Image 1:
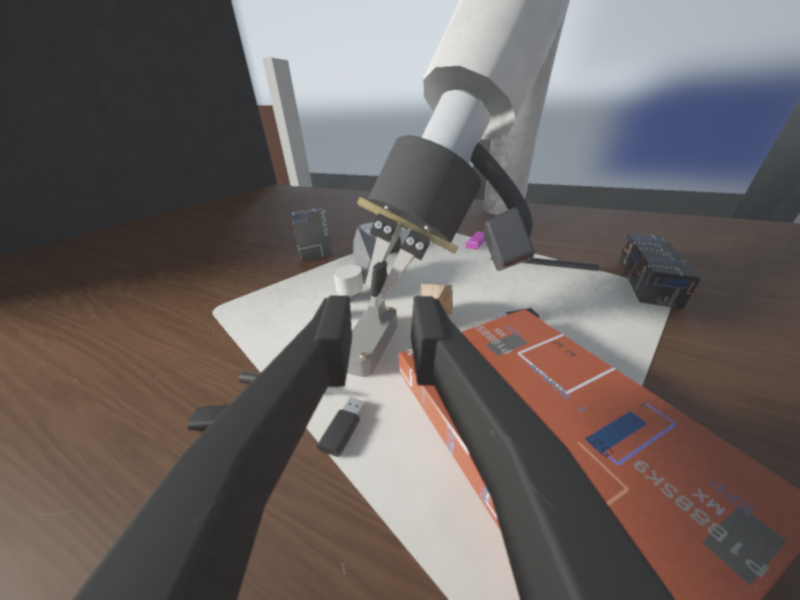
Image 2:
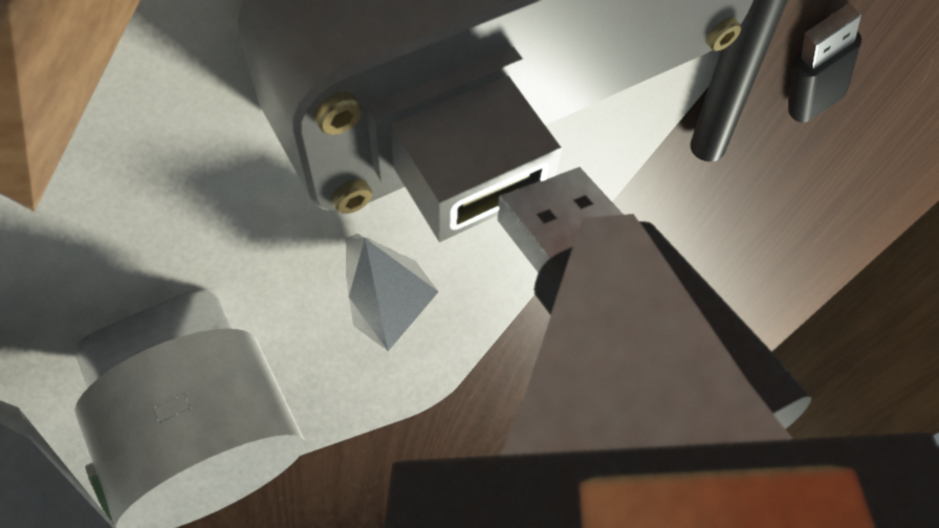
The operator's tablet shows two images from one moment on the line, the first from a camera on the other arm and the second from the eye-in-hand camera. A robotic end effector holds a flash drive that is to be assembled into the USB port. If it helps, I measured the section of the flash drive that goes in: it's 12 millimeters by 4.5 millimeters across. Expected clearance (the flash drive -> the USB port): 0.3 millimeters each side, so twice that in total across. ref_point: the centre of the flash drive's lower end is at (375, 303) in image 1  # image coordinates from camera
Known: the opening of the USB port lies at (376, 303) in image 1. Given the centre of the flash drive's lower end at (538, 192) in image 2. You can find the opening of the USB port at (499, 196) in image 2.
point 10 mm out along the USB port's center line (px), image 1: (375, 293)
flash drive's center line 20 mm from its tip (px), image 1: (377, 284)
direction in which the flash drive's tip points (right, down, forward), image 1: [-0.15, 0.80, 0.58]
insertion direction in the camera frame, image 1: [0.04, 0.84, 0.54]
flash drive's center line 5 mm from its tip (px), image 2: (559, 218)
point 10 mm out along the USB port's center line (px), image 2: (540, 257)
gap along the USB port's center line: 2 mm
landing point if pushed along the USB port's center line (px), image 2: (528, 178)
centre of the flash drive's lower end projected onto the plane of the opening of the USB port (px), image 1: (375, 305)
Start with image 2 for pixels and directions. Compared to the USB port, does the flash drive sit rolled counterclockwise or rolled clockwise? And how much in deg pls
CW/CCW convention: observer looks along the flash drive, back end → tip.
6° clockwise
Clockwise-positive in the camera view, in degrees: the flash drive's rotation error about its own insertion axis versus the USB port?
6°
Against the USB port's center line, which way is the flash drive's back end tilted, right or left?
right
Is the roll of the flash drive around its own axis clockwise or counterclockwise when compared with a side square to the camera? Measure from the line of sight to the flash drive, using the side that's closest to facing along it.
clockwise
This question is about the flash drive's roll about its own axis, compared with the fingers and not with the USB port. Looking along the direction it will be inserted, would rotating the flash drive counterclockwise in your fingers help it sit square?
Yes
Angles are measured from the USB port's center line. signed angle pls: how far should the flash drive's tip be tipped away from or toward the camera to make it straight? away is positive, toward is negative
-10°
